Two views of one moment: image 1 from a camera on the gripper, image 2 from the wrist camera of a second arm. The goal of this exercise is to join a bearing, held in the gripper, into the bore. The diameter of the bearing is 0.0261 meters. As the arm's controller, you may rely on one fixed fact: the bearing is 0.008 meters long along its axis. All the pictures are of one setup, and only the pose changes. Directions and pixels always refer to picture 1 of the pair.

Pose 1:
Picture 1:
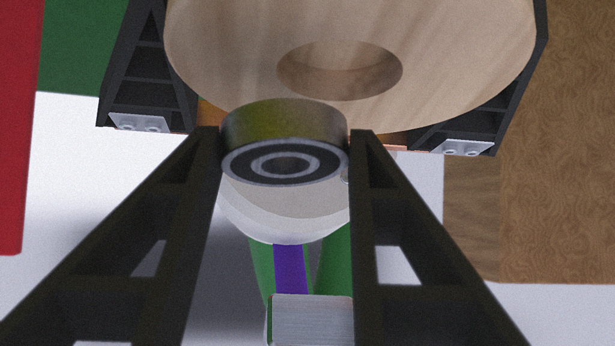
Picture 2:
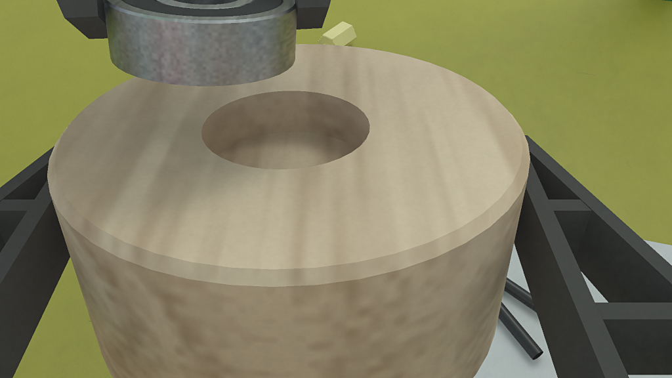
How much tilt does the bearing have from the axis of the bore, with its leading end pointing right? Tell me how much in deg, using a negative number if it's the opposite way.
-4.6
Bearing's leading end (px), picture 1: [284, 128]
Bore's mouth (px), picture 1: [339, 73]
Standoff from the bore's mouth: 12.7 mm

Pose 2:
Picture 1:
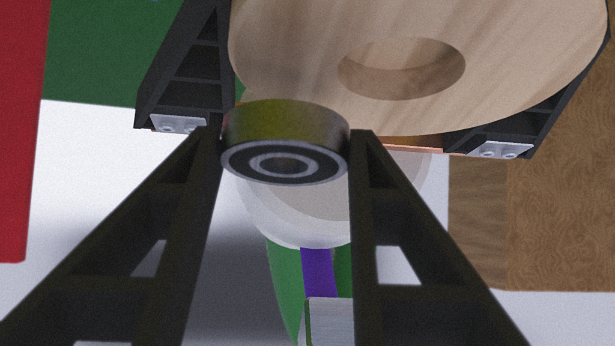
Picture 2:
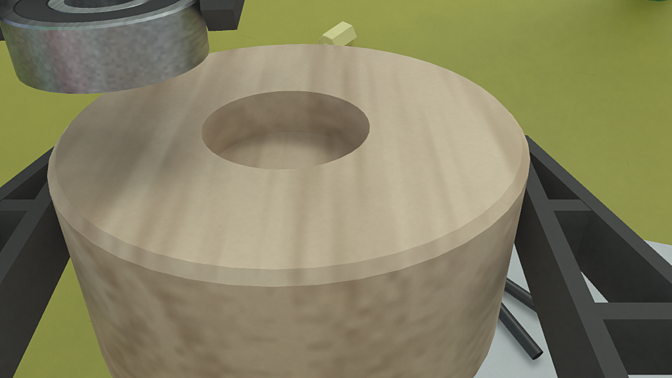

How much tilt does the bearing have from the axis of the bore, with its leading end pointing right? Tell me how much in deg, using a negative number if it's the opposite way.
0.9
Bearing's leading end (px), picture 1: [286, 128]
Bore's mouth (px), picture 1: [400, 72]
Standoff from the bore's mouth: 13.2 mm
